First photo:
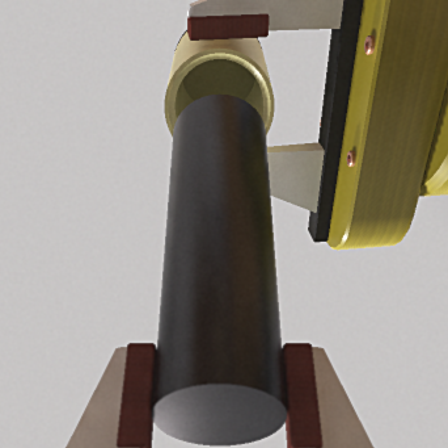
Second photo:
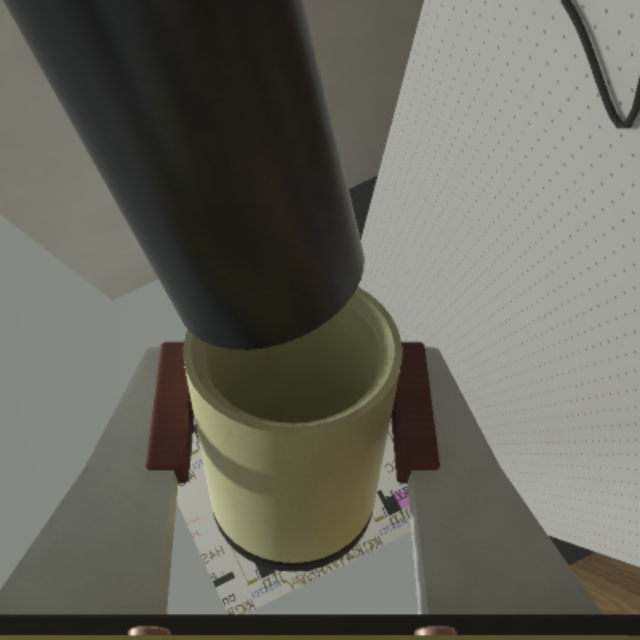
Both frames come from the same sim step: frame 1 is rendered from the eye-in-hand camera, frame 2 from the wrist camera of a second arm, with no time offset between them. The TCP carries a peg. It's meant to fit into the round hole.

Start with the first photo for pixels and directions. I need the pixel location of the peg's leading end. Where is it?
(219, 138)
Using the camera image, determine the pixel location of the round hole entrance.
(219, 109)
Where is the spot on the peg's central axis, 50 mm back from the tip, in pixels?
(219, 263)
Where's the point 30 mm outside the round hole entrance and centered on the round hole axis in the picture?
(219, 146)
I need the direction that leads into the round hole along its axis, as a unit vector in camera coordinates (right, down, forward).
[0.01, -0.67, 0.75]
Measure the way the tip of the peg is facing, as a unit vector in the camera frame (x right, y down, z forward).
[0.01, -0.83, 0.55]
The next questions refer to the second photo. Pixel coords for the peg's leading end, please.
(268, 275)
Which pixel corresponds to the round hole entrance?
(292, 343)
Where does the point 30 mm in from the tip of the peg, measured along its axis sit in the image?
(190, 75)
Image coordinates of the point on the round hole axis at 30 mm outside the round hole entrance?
(292, 180)
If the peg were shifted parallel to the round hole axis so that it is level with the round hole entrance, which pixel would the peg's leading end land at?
(271, 343)
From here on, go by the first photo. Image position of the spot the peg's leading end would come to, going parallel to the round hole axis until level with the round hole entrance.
(219, 121)
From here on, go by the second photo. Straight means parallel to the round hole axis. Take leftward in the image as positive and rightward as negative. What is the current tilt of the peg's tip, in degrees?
-15°
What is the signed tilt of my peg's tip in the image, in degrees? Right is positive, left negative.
15°
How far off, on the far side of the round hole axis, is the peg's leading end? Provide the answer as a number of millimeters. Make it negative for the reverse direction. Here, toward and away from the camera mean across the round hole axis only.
0.1
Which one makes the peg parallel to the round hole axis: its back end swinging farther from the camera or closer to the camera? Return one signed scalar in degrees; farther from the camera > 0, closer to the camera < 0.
-1
